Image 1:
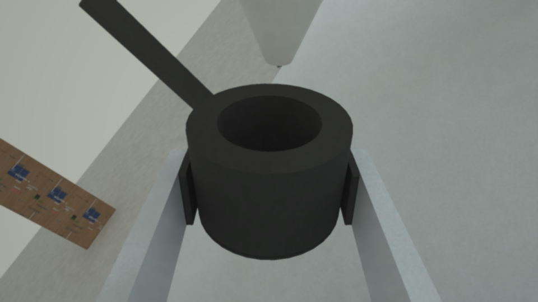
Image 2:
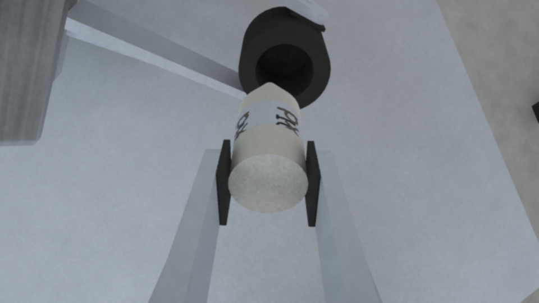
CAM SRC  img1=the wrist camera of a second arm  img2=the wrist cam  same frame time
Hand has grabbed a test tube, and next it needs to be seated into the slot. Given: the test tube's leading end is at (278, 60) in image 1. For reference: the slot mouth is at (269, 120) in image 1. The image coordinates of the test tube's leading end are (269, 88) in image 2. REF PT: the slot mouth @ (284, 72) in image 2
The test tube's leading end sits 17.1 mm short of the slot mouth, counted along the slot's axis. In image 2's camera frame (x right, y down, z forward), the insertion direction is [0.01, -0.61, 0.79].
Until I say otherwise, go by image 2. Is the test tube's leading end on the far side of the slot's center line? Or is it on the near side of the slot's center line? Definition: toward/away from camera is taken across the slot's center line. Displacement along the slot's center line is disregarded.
near side
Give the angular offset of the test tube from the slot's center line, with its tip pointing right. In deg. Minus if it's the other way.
0
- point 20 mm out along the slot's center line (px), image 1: (270, 34)
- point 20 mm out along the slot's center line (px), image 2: (285, 95)
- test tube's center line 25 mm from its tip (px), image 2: (269, 125)
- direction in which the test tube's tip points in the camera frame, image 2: [0.01, -0.61, 0.79]
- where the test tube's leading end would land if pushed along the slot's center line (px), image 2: (270, 69)
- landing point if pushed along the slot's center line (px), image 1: (276, 134)
